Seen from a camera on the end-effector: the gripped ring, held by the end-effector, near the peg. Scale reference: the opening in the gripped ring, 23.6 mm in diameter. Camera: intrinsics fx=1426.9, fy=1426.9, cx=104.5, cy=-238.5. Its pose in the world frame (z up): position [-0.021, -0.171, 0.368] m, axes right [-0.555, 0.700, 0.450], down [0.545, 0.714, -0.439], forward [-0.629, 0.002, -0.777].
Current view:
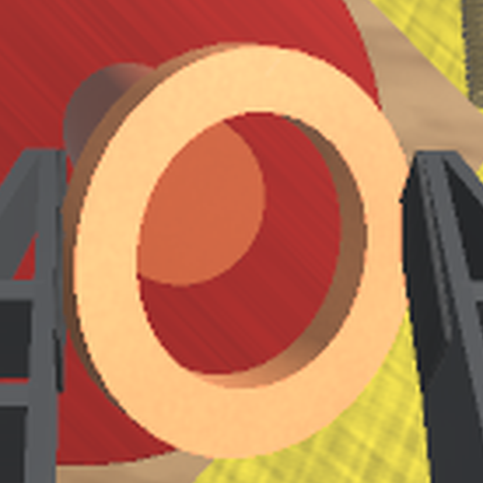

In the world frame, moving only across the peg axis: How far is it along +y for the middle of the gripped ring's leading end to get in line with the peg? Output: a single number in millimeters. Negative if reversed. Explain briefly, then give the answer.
Move right ≈ -0.3 mm, along [-0.61, 0.70, 0.36]
Move toward the bottom of the picture ≈ 1.7 mm, along [0.61, 0.71, -0.36]
y: -0.3 × 0.7 + 1.7 × 0.71 = 1.0 mm
=> 1.0
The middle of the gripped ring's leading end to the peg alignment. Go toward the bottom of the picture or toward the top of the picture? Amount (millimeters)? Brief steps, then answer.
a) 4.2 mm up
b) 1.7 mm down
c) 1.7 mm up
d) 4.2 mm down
Leading end at [232, 238], peg at [181, 197]
Gap along the axis ≈ 26.9 mm
Pushed straight on, it lands at [184, 181]
Its miss has a component of 15.9 px toward the top of the picture
Scale that way ≈ 9.42 px/mm
Offset = 15.9 / 9.42 = 1.7 mm
=> b
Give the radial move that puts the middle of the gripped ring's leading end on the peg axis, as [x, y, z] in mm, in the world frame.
[1.2, 1.0, -0.7]
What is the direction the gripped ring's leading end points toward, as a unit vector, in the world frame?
[-0.28, -0.23, -0.93]
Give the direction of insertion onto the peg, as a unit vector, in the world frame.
[-0.51, 0.00, -0.86]
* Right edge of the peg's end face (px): [264, 196]
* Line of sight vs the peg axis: 14°
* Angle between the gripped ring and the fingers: 57°
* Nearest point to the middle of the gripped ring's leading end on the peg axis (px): [229, 258]
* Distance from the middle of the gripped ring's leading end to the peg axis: 1.7 mm
